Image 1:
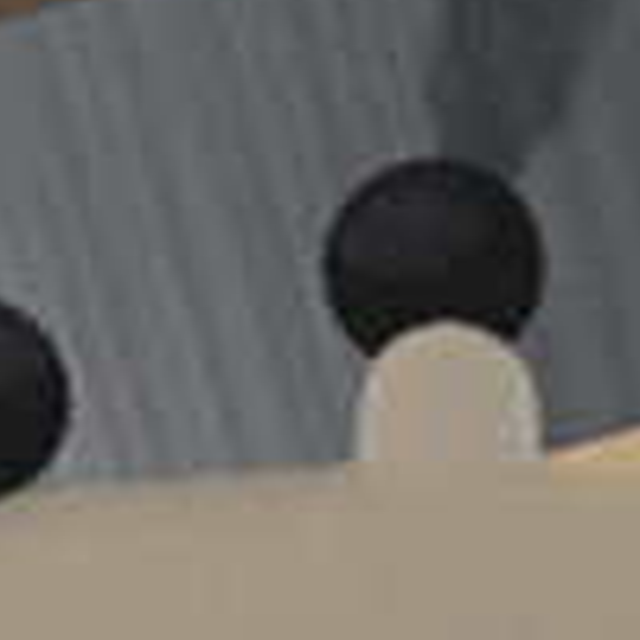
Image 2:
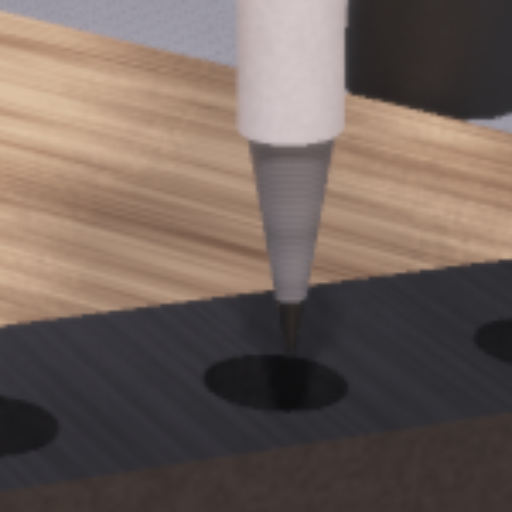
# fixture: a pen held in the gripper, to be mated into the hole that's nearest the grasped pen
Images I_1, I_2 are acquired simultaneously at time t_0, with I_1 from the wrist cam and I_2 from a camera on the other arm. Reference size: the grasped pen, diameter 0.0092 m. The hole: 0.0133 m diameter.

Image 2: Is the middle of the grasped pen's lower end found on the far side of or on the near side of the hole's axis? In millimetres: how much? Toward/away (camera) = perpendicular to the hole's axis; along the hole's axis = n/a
Near side, 2.3 mm
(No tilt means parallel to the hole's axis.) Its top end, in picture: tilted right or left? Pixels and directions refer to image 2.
left
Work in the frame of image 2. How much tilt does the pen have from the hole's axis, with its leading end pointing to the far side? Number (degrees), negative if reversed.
1
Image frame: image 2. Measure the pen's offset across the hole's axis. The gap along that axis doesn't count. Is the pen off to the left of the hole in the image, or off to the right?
It's off to the right.
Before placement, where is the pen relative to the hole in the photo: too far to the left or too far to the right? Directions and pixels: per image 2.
It's too far to the right.
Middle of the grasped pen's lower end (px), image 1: [447, 324]
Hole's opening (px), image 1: [434, 268]
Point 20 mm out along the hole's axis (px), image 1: [463, 344]
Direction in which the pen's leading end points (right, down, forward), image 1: [0.00, -0.26, 0.96]
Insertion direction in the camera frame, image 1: [-0.08, -0.27, 0.96]
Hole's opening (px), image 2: [275, 382]
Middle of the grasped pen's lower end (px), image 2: [290, 351]
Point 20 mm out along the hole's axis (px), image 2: [293, 173]
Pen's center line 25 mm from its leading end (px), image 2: [291, 81]
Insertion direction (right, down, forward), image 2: [-0.04, 0.88, 0.47]
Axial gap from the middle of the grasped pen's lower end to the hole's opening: 4.1 mm
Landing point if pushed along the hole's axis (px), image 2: [287, 393]
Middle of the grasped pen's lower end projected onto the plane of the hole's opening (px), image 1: [442, 309]
